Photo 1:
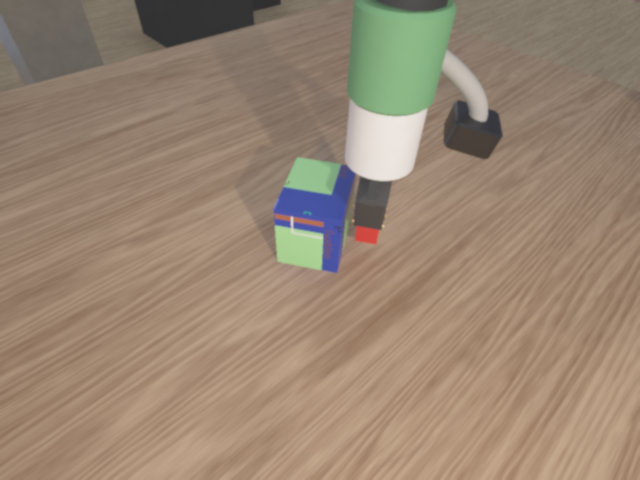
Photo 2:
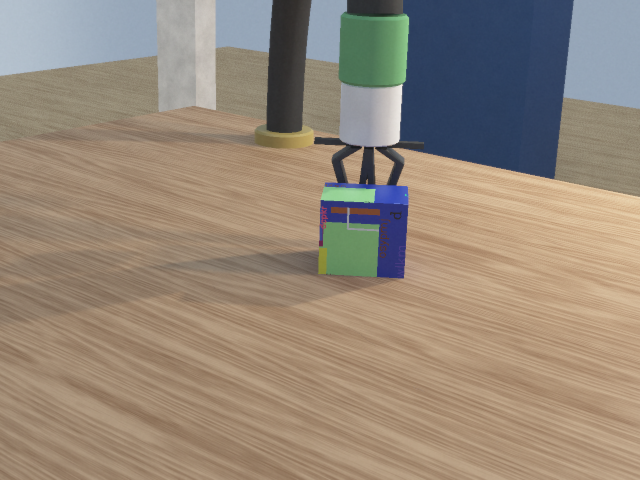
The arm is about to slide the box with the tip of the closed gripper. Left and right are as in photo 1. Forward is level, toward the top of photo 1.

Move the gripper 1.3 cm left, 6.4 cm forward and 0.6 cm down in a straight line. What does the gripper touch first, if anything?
The box
